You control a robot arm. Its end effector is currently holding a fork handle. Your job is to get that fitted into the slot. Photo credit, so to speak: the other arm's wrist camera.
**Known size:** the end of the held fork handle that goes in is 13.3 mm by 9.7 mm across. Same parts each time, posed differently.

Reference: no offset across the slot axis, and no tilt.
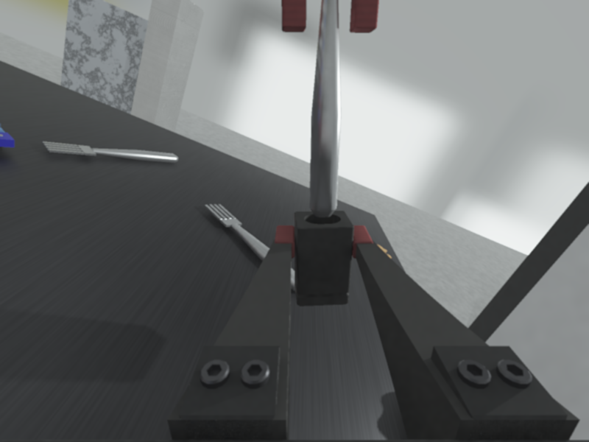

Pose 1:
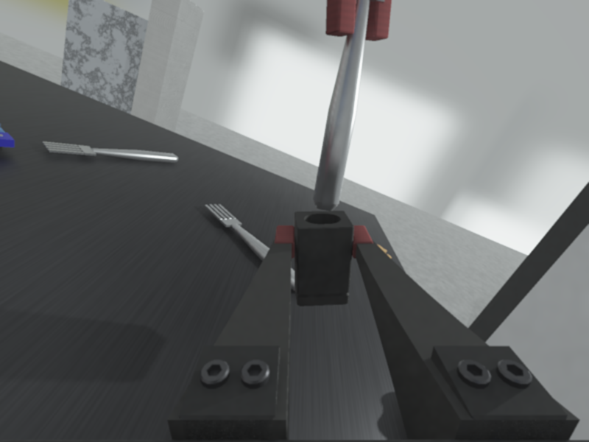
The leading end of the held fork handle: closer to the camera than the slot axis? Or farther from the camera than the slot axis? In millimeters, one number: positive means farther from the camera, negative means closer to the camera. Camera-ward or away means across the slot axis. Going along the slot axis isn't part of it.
4.2
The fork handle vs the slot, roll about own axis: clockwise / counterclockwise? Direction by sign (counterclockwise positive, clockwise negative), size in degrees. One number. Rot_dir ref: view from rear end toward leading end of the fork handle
-3
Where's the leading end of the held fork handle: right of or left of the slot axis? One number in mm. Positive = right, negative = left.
0.8
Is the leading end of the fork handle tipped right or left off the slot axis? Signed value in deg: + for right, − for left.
-8
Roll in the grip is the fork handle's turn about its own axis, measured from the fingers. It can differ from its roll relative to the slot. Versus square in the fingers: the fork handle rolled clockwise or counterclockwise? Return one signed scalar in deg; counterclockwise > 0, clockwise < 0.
-30
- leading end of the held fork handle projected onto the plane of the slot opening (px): (324, 215)

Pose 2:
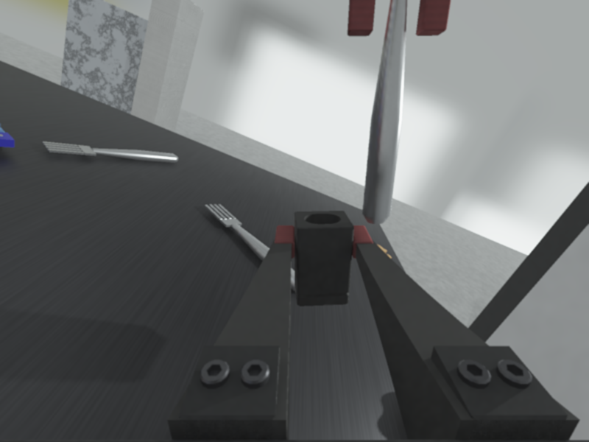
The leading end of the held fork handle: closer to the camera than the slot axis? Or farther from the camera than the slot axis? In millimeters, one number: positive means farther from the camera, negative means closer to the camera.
-0.4
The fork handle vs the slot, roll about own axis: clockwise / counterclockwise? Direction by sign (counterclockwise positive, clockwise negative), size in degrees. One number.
2
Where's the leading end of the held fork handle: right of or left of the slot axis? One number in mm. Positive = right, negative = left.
25.4
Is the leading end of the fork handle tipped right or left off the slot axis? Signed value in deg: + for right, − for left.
0
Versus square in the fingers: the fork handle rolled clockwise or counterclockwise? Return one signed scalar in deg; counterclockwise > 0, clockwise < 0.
10
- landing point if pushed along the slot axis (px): (375, 222)

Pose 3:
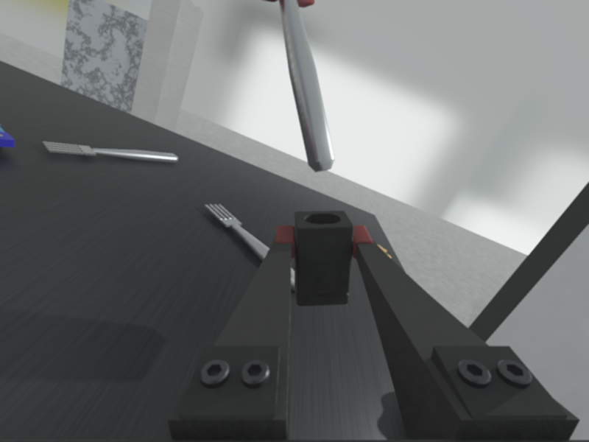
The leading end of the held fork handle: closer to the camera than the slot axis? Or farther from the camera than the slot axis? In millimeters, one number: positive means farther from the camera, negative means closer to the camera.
1.9
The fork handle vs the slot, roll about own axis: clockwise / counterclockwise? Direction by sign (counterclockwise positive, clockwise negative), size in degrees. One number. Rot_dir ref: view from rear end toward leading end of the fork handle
19
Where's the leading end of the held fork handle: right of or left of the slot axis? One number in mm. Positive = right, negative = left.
-0.4
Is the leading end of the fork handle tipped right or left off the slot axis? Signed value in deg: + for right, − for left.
14
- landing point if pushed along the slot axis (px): (321, 217)

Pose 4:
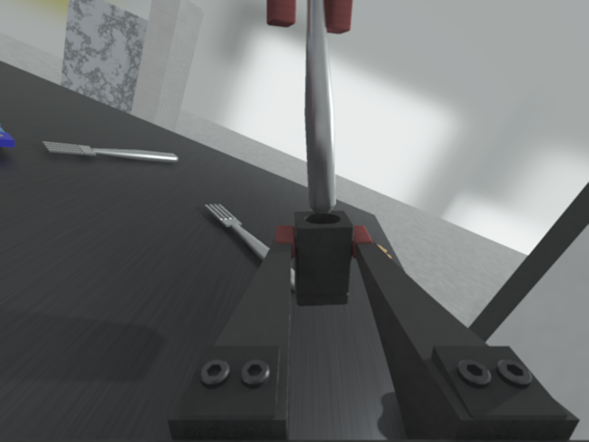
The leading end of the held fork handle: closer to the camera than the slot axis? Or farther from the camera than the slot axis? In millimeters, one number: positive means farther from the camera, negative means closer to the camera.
1.9
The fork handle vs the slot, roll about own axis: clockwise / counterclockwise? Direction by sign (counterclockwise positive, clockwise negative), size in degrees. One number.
0
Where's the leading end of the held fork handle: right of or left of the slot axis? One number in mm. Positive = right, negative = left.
-0.2
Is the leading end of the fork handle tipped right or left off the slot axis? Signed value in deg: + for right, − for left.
4
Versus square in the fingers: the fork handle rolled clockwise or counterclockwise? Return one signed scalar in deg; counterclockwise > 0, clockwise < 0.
-19
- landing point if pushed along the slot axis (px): (322, 217)
